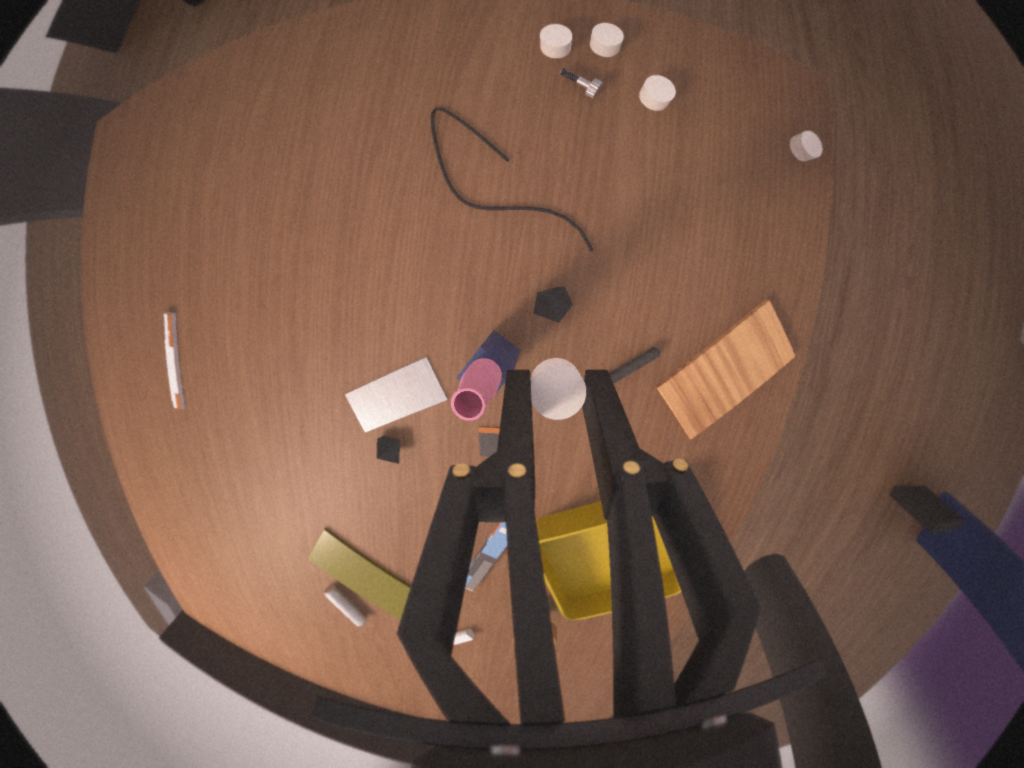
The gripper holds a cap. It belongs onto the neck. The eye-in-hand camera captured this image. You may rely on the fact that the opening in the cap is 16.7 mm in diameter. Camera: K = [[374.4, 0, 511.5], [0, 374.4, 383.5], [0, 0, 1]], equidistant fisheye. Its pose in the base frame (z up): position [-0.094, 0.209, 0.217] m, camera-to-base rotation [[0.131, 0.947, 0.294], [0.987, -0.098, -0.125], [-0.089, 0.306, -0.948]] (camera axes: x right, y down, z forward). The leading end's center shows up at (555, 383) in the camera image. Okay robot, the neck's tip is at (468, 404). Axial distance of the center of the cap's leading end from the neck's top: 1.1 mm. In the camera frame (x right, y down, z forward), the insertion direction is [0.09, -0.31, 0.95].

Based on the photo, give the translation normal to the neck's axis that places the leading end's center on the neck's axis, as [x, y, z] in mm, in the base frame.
[6.3, -39.4, 0.0]
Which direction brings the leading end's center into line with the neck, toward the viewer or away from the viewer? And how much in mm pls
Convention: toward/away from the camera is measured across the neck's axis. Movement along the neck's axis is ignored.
20.8 mm away
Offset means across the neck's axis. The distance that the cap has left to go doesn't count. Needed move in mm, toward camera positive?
-20.8 mm
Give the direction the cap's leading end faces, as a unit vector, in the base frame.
[0.08, -0.04, -1.00]
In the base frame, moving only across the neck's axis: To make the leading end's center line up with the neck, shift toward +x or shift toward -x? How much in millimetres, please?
6.3 mm +x
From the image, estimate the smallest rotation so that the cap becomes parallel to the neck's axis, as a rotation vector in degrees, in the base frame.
[2, 5, 0]
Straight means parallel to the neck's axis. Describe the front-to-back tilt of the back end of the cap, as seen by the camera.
Leaning toward the camera
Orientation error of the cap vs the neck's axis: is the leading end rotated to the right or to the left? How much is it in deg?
0°
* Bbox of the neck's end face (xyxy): [450, 387, 485, 420]
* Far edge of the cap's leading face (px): (548, 406)
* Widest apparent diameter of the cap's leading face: 51 px
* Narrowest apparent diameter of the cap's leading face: 49 px
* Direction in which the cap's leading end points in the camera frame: [0.06, -0.22, 0.97]
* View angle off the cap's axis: 13°
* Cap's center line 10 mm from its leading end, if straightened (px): (556, 390)
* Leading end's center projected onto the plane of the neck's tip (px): (555, 382)
